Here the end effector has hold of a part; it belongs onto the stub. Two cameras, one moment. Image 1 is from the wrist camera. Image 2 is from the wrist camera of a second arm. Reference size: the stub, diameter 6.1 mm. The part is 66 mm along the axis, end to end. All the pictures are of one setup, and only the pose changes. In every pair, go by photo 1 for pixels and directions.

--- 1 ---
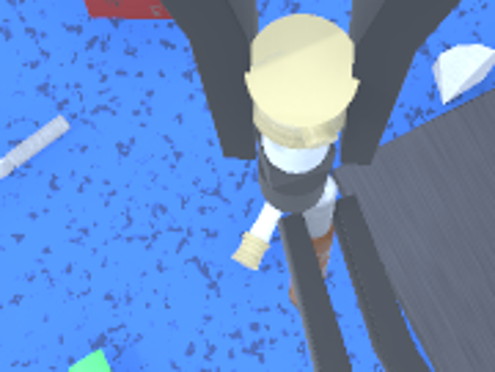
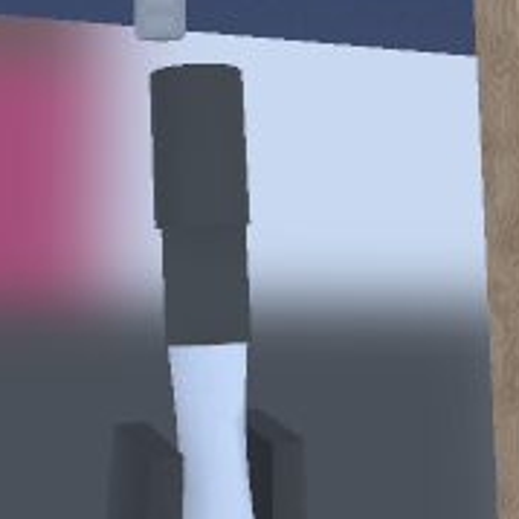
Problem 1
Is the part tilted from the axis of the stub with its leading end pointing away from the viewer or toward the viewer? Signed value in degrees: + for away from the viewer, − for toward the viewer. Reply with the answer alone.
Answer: 8
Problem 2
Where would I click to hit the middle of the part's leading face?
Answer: (292, 181)
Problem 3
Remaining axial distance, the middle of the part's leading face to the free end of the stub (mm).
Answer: 3.7 mm

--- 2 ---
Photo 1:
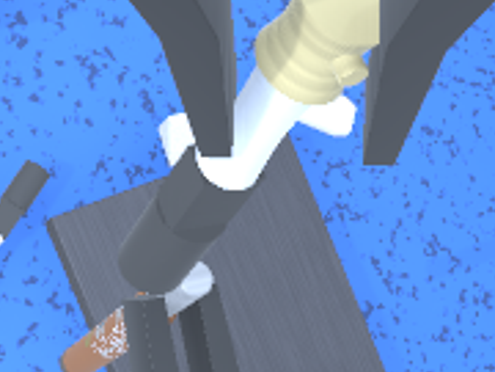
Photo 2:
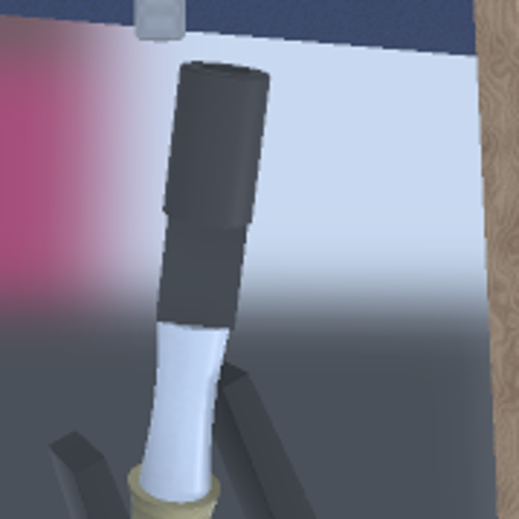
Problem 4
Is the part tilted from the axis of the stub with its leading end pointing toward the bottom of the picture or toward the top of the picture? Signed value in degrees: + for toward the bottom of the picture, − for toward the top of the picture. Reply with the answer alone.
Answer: 12
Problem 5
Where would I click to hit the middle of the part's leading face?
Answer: (151, 263)
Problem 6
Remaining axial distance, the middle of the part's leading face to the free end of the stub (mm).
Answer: 3.3 mm

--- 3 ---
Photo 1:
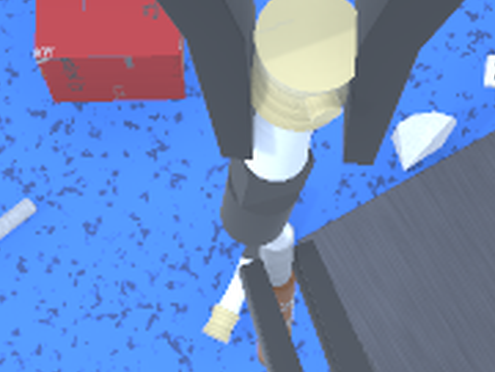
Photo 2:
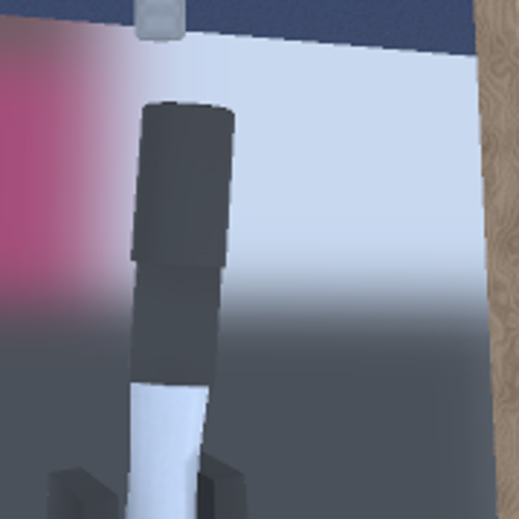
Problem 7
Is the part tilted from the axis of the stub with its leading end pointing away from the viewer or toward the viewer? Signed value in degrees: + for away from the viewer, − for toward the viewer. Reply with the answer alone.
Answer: 5
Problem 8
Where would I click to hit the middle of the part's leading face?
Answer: (253, 214)
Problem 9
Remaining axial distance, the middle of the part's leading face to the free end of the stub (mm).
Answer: 8.2 mm

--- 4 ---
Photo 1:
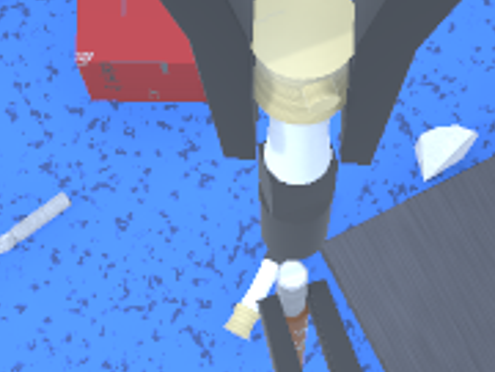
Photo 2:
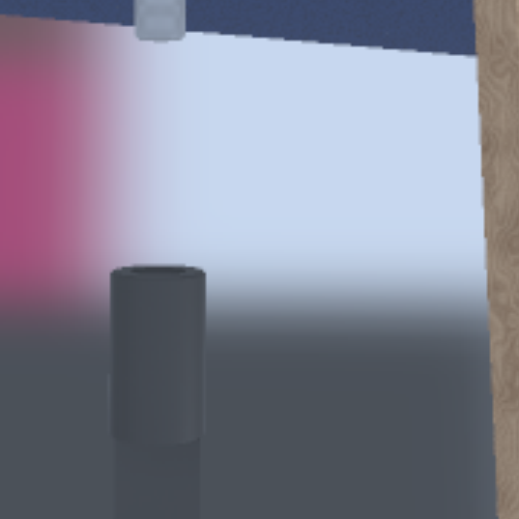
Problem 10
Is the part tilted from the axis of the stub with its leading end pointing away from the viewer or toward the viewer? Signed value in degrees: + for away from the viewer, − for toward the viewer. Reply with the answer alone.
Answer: 0
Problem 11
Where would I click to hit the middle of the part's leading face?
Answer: (294, 228)
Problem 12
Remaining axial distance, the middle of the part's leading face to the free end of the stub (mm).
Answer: 27.3 mm
